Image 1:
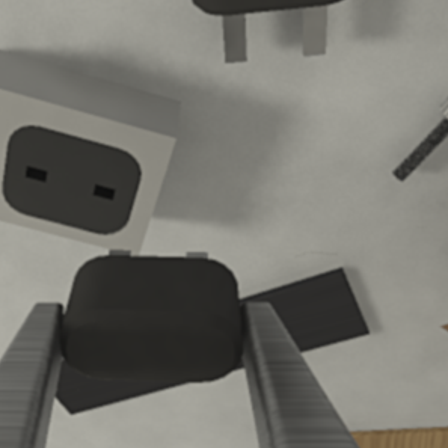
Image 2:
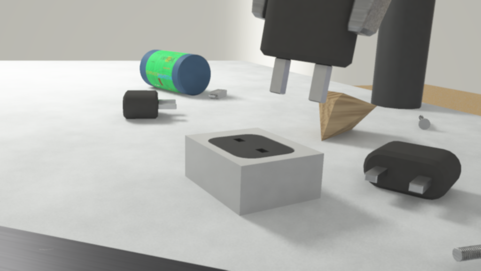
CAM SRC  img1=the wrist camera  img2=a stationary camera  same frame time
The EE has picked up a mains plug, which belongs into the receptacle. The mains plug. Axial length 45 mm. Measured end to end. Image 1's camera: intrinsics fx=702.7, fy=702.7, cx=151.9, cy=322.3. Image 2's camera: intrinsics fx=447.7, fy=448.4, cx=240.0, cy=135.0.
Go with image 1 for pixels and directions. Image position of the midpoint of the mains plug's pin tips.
x=158, y=256

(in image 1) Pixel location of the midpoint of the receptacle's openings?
x=70, y=183

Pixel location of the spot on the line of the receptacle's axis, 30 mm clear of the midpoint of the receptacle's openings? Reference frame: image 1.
x=52, y=241

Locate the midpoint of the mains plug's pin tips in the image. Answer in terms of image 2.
x=296, y=97

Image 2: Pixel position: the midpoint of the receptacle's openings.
x=250, y=145

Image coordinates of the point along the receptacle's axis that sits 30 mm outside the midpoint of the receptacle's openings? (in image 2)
x=252, y=86

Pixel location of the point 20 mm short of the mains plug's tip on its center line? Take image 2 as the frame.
x=304, y=52

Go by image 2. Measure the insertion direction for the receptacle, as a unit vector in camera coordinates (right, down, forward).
[-0.03, 0.97, 0.24]

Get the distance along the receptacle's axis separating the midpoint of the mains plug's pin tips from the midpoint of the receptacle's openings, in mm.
29

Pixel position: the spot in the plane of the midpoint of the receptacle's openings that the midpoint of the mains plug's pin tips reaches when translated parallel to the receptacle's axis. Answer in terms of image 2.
x=292, y=160

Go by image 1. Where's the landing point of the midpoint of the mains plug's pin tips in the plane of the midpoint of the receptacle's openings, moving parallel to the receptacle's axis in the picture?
x=165, y=198

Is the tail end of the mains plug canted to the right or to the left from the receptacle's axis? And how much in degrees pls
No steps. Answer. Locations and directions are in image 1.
0°

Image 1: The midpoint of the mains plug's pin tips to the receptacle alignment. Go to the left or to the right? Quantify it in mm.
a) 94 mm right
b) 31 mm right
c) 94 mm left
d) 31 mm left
d

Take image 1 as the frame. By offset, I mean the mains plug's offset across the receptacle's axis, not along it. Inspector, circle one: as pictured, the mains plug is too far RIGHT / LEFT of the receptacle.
Right

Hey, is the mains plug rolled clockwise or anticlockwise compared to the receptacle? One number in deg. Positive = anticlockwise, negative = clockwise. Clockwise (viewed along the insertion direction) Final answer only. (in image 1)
+15

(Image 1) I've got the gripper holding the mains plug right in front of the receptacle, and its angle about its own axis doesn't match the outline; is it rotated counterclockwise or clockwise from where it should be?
It's rotated 15° counterclockwise from where it should be.

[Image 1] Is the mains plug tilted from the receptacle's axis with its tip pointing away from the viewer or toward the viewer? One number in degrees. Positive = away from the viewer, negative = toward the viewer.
+9

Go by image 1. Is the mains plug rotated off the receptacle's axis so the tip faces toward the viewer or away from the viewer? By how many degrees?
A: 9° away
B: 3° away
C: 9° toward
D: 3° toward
A

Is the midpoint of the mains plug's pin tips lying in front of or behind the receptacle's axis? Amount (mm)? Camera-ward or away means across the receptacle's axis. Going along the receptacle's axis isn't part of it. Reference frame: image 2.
23 mm in front

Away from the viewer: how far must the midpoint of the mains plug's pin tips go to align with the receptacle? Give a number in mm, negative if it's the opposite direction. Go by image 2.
+23
